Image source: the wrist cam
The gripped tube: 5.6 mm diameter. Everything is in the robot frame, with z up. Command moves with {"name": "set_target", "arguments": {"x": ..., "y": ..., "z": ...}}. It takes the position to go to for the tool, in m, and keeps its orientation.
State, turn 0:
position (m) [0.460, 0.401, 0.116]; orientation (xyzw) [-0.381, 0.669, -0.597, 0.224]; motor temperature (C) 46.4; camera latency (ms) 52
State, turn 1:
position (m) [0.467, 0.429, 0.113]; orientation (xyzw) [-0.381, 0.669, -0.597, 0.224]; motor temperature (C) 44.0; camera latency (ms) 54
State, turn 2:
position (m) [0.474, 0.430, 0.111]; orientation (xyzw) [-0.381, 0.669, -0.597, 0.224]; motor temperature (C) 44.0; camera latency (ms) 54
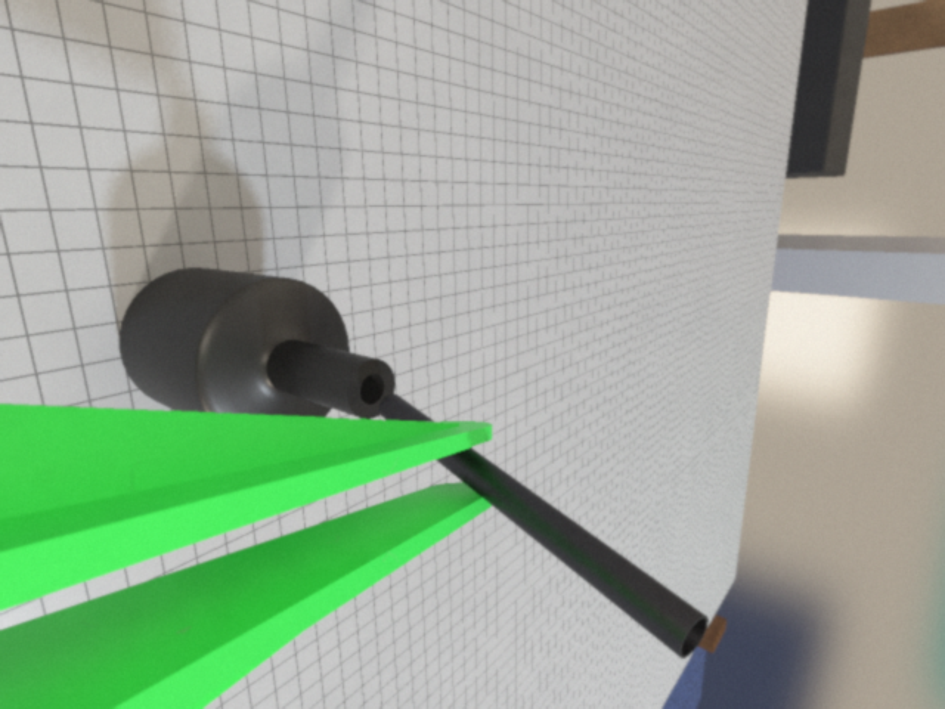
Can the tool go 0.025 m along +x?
{"name": "set_target", "arguments": {"x": 0.499, "y": 0.430, "z": 0.111}}

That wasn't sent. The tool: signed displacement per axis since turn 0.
[0.014, 0.029, -0.005]

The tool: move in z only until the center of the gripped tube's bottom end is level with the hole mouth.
{"name": "set_target", "arguments": {"x": 0.474, "y": 0.430, "z": 0.105}}
